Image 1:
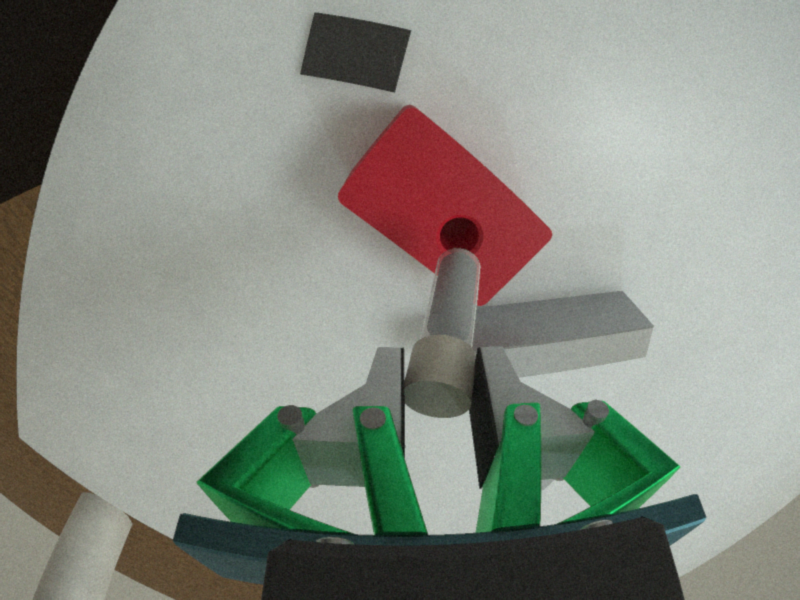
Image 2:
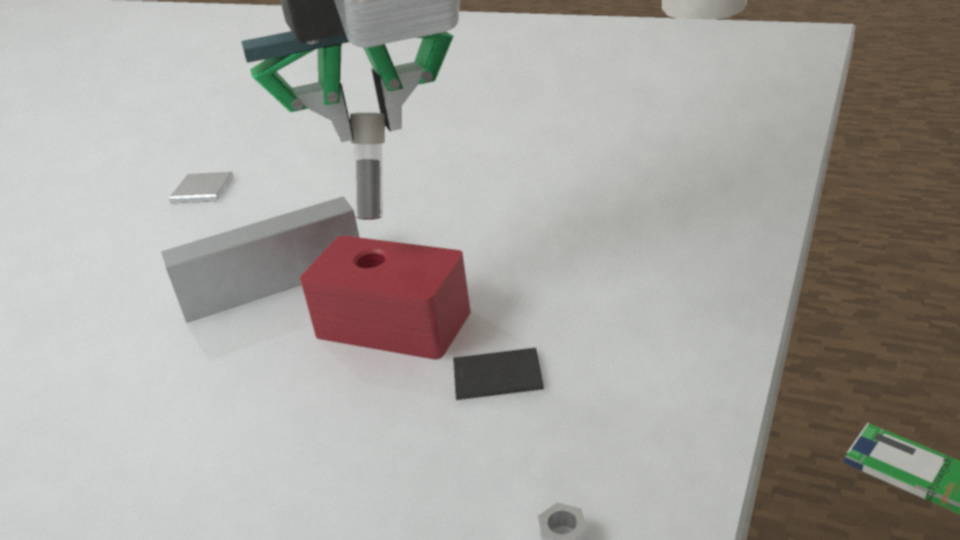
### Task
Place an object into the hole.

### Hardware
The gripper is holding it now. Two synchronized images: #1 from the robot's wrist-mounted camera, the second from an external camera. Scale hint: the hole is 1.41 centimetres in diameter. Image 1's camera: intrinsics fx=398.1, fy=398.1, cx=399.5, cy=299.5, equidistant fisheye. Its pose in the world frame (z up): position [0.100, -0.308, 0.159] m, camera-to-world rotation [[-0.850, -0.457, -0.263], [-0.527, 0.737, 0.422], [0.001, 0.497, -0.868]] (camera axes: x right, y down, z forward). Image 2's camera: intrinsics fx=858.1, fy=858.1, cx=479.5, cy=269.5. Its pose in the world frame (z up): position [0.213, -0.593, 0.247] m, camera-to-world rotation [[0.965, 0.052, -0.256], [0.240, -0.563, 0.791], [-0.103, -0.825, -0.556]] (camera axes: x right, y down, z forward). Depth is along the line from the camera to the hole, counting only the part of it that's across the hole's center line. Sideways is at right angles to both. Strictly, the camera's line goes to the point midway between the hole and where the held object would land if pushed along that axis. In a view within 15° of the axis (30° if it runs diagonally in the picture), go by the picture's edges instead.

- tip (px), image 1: (459, 263)
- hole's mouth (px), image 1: (459, 237)
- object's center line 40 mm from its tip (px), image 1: (440, 372)
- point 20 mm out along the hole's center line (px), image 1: (468, 260)
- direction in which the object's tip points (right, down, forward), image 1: [0.21, -0.70, 0.69]
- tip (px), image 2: (368, 217)
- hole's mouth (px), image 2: (370, 258)
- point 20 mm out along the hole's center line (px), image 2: (362, 222)
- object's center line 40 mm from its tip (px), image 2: (367, 131)
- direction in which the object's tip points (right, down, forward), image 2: [-0.02, 0.96, 0.27]
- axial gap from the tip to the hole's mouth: 22.0 mm
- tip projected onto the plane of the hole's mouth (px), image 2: (376, 256)
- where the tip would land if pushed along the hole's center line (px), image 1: (450, 237)
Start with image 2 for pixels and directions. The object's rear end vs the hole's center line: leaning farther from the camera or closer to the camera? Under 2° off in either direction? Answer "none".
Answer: farther
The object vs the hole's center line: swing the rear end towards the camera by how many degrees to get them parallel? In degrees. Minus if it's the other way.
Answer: 17
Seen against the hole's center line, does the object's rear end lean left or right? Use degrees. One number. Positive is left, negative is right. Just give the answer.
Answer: -10
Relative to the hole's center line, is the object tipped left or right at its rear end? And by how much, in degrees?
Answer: right, 10°
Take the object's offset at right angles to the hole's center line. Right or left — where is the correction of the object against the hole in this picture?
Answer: Left
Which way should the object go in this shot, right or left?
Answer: It should go left.
